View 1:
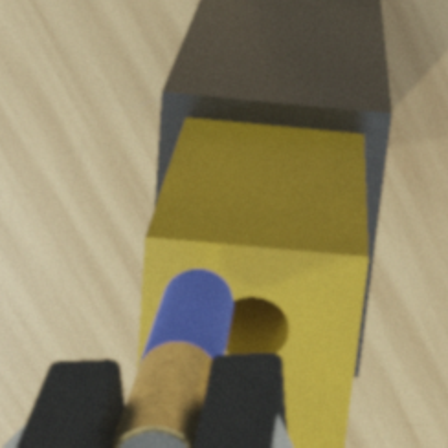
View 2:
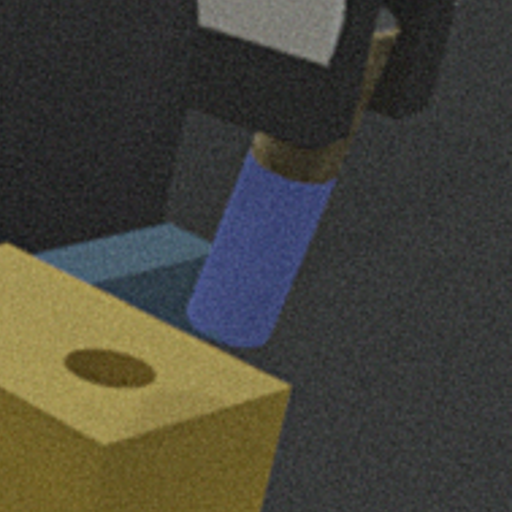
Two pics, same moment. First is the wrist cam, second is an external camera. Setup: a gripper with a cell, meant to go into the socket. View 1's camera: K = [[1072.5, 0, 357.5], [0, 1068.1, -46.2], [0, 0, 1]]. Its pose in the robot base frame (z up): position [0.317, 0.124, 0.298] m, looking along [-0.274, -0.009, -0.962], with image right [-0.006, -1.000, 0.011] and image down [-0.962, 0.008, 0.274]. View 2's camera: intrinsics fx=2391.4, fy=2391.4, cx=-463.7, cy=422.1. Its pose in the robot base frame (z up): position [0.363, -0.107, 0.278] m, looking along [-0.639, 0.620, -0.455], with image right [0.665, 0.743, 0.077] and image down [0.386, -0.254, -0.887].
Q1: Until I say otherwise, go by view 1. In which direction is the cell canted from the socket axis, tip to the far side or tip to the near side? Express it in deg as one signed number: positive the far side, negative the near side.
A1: 10
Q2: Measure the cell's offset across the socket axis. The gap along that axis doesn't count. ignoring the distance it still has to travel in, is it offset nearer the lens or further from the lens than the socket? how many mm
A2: nearer the lens, 9 mm
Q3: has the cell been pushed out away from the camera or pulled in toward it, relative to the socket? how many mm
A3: pulled in toward the camera, 9 mm
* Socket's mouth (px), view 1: [252, 328]
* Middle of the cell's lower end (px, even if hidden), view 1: [198, 301]
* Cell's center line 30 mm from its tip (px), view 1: [170, 406]
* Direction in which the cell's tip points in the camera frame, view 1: [-0.04, -0.10, 0.99]
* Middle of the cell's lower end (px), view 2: [226, 325]
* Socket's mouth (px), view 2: [109, 368]
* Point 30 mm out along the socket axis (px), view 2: [155, 149]
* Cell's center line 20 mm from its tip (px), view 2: [282, 189]
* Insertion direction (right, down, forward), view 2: [-0.08, 0.89, 0.46]
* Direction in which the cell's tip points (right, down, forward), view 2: [-0.17, 0.80, 0.58]
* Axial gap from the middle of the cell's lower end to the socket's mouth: 9 mm
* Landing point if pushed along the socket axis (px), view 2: [212, 387]
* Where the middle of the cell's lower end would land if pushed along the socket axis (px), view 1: [205, 269]
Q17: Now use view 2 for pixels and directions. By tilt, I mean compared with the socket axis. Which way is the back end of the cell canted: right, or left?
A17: It's canted right.
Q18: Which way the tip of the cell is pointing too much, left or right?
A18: It points too much to the left.
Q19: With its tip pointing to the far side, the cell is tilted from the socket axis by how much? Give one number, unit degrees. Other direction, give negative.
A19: 6
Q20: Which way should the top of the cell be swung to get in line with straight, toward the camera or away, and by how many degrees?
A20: Away from the camera, 6°
